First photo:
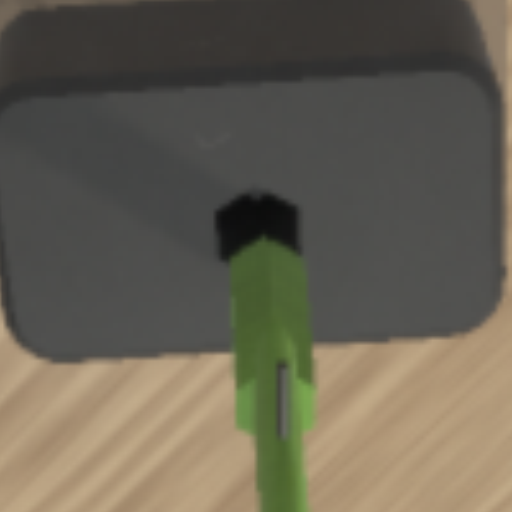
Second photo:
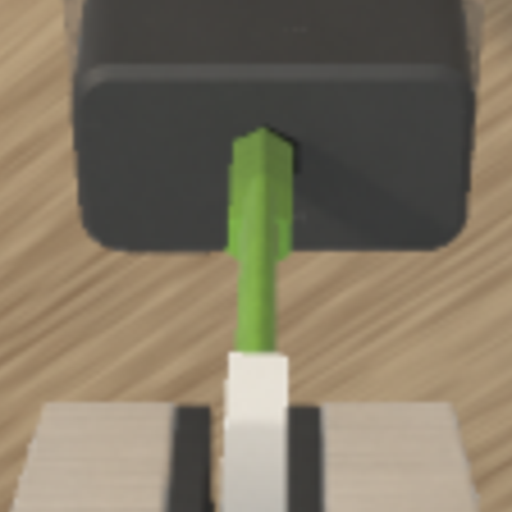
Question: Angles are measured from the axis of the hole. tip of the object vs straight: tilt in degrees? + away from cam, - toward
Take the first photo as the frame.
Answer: -9°

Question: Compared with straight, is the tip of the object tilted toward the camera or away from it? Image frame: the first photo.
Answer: The tip is tilted 9° toward the camera.

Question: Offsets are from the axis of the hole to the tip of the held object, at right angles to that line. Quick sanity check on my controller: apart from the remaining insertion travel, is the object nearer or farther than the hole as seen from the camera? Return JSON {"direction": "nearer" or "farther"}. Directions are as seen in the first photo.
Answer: {"direction": "farther"}
